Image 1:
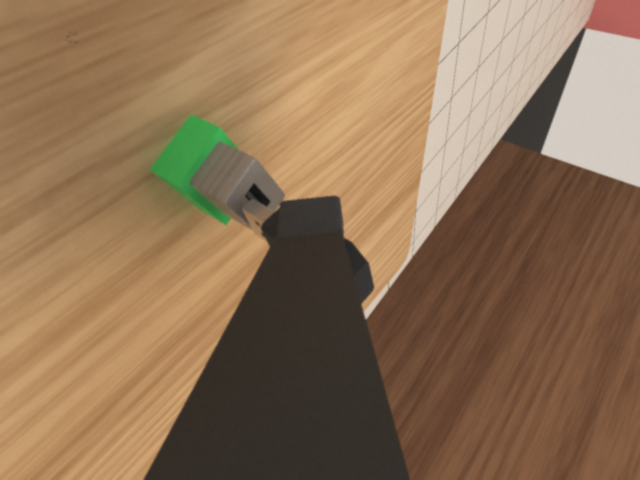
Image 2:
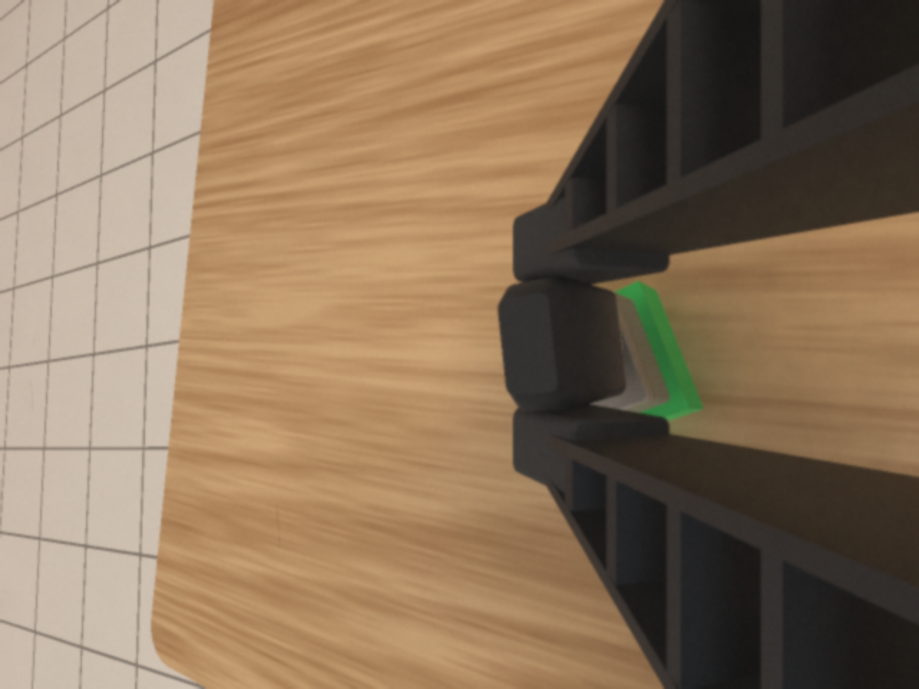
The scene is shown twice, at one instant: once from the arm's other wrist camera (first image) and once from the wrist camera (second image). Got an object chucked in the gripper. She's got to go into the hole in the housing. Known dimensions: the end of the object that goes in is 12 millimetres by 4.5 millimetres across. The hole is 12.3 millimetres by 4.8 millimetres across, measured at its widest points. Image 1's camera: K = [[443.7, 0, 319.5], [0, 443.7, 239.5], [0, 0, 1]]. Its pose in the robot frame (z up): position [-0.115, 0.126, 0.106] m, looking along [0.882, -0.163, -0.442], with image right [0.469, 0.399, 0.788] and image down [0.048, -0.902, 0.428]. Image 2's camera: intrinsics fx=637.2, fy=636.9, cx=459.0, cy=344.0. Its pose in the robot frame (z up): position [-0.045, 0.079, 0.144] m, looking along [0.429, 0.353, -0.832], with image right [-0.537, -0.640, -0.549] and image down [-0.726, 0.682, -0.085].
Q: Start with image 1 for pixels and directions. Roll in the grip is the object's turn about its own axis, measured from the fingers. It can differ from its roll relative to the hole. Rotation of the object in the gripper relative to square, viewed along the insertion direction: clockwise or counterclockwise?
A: Counterclockwise
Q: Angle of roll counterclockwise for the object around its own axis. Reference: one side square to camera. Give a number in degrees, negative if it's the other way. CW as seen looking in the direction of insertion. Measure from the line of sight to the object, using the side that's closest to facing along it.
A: -22
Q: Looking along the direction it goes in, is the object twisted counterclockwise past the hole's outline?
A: No.
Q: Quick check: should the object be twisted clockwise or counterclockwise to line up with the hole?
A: counterclockwise
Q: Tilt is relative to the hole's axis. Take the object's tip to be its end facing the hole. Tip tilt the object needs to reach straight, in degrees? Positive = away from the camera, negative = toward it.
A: -7°
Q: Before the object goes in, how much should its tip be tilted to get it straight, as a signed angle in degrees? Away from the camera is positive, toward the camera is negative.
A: -7°
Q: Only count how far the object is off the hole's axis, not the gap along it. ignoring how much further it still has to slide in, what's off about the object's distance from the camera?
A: it's too close
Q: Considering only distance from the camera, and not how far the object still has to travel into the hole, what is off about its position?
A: It is too close to the camera
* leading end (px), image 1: (253,216)
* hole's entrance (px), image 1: (258,198)
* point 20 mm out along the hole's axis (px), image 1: (310,226)
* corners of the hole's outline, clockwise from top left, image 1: (253,182), (270,201), (262,214), (244,196)
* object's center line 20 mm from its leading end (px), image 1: (300,246)
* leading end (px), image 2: (610,344)
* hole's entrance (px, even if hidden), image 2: (590,356)
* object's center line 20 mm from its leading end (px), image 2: (578,344)
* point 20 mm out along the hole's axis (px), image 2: (544,348)
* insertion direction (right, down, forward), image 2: [0.55, 0.08, 0.83]
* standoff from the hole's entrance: 2.1 mm
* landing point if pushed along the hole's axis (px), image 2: (614,345)
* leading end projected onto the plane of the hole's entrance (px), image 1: (248,213)
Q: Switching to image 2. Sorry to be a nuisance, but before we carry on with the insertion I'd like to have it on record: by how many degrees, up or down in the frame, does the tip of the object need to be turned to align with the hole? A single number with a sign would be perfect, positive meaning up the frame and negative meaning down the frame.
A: -4°
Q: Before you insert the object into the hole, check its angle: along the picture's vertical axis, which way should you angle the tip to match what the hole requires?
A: Down
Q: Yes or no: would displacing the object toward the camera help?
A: No
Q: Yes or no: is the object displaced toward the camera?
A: Yes
